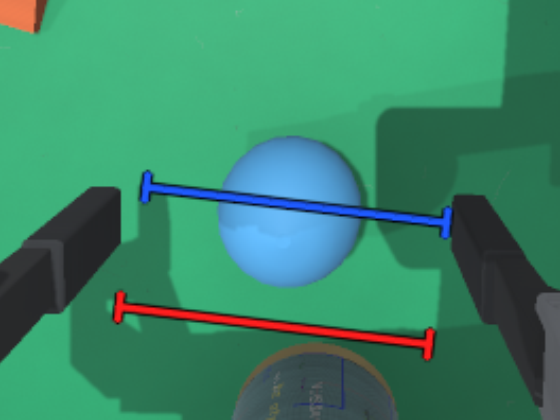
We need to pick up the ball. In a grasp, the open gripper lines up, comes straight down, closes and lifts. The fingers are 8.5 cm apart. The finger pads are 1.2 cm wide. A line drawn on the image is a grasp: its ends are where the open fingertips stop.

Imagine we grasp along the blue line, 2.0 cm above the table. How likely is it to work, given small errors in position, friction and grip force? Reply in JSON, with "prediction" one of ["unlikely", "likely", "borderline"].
{"prediction": "likely"}
